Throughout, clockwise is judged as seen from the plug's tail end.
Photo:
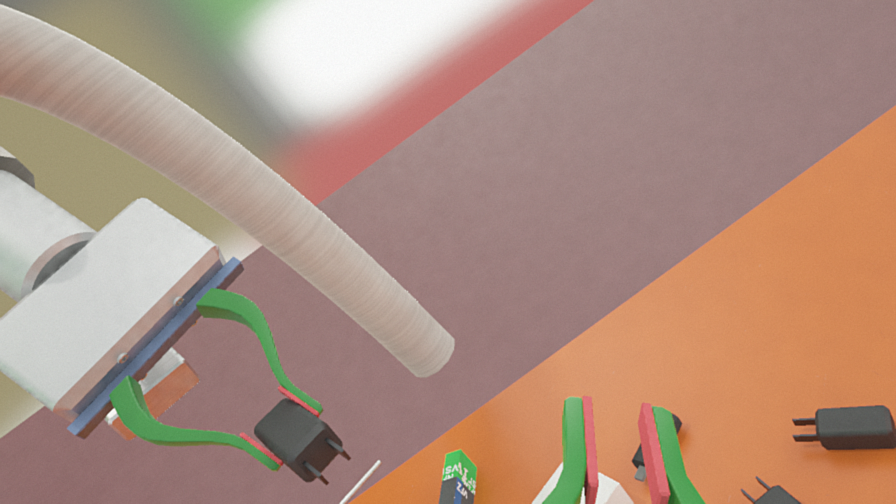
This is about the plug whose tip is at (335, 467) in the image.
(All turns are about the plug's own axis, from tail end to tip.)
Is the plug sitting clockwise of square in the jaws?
no
